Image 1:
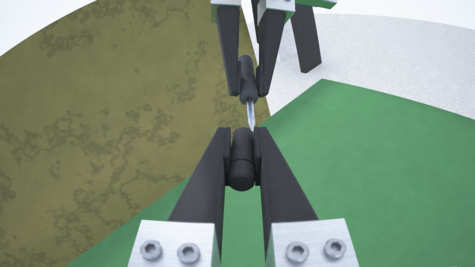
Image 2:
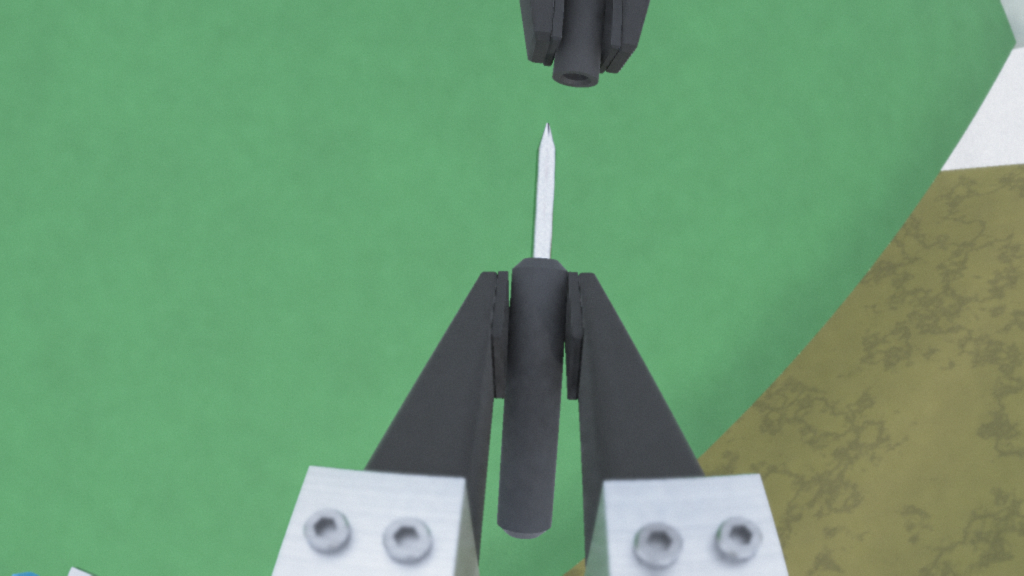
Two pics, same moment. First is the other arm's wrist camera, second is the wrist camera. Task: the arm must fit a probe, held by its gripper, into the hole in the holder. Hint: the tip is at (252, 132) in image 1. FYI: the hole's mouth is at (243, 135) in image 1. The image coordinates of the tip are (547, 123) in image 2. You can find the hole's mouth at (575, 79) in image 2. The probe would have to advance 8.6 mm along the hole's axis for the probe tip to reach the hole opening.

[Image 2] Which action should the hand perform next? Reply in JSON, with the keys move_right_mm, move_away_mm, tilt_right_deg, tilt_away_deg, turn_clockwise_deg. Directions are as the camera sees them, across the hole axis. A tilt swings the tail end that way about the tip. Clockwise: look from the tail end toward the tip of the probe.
{"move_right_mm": 4.3, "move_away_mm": -3.4, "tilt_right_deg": -4, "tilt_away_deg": 6, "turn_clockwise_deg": 0}
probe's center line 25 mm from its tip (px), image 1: (249, 101)
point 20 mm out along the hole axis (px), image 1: (244, 112)
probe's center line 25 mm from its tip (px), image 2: (541, 250)
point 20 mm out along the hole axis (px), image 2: (563, 180)
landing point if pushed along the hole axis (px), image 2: (552, 82)
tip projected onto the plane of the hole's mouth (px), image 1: (252, 143)
